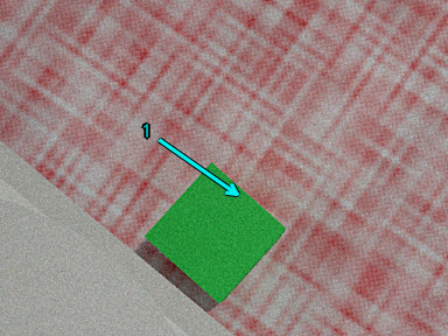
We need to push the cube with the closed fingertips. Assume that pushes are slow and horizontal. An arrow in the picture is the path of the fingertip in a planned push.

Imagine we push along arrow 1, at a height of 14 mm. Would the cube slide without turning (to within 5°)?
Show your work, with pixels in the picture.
The push goes from [160, 140] to [237, 194].
In the picture, it goes mostly right.
The center of mass is at [218, 237].
The push's line passes above the center of mass.
Pushing right, above the center of mass, turns it clockwise.
Answer: No
